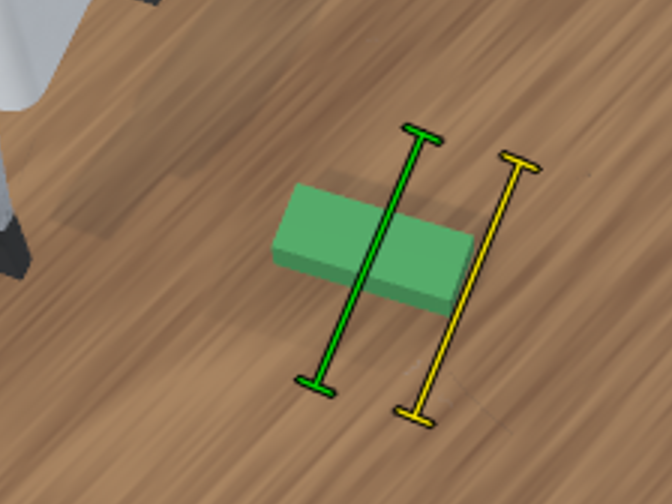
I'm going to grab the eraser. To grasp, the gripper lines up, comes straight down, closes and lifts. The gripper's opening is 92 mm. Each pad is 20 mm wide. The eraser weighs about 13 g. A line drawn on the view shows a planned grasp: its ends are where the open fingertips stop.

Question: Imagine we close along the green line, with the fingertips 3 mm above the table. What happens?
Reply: It's held firmly, and lifts cleanly.
